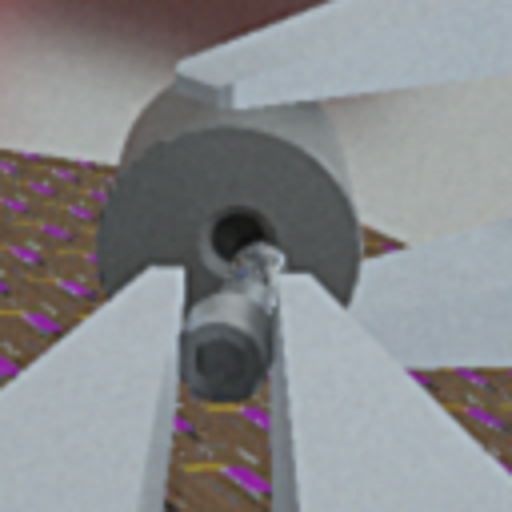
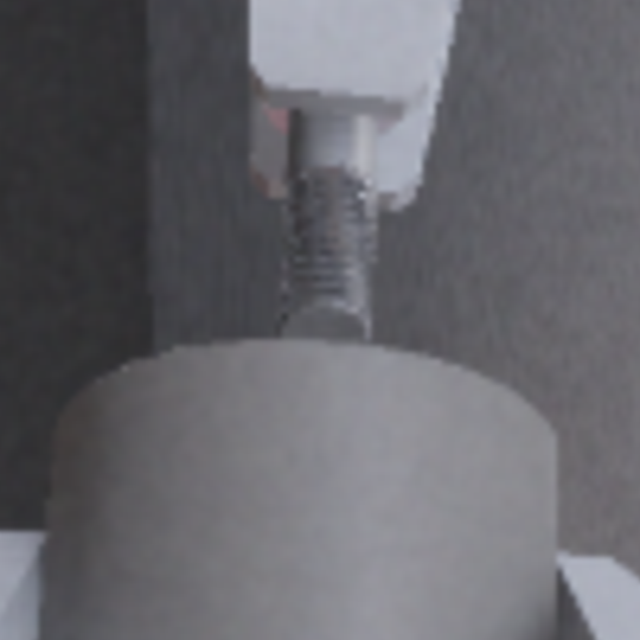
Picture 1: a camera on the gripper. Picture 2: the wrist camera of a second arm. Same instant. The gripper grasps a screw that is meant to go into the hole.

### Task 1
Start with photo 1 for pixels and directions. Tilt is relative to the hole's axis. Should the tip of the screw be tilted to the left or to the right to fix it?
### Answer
The tip should be tilted to the left.
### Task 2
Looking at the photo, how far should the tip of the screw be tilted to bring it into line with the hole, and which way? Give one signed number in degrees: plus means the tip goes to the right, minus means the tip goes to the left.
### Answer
-9°
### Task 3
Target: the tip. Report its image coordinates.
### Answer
(260, 267)
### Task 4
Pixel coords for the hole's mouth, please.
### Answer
(237, 243)
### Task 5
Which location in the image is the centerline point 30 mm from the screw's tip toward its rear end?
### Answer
(223, 353)
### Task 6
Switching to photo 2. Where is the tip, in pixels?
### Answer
(325, 334)
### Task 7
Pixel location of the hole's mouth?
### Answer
(328, 440)
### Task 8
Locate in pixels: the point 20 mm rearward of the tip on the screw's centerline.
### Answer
(331, 145)
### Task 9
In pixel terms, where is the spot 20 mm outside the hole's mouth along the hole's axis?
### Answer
(337, 226)
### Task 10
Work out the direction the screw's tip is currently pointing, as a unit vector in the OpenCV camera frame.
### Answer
[-0.06, 0.86, -0.50]
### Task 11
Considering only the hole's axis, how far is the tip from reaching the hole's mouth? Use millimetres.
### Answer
8.0 mm
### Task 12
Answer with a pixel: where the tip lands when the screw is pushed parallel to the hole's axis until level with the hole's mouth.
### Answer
(321, 423)
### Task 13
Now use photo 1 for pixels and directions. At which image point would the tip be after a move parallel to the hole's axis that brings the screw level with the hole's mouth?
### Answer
(259, 248)
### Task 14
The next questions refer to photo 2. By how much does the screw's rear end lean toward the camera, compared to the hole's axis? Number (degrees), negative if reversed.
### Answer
-9
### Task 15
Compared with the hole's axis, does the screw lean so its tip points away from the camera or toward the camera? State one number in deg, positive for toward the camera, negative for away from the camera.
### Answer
9
